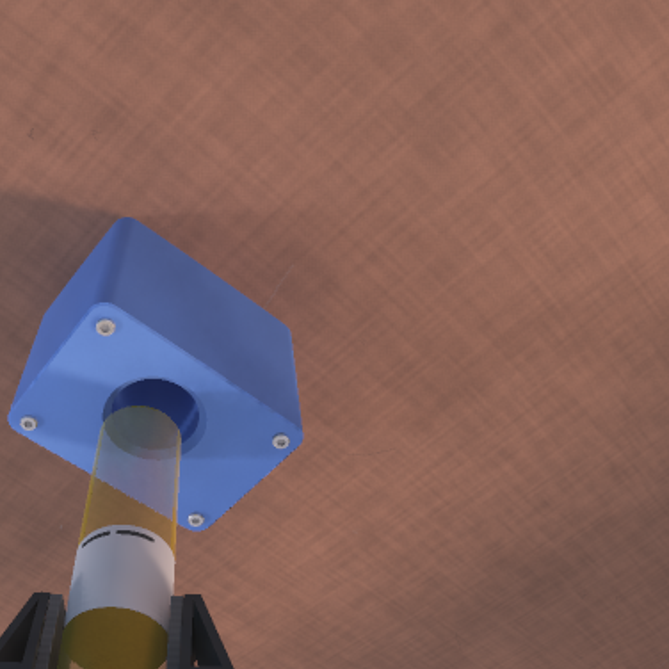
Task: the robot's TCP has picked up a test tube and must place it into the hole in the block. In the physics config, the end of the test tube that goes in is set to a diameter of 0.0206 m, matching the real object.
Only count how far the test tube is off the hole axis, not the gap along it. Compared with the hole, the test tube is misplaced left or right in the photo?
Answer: Left
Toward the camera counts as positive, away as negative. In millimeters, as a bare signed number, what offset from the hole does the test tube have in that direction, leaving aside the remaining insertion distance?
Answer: -2.9
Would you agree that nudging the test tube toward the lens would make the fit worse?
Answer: No
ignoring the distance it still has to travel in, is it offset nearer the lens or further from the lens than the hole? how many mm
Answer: further from the lens, 2.9 mm
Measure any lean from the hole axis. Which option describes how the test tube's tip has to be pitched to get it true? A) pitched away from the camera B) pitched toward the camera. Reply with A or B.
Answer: B
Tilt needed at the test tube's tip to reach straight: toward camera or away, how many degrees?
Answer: Toward, 3°
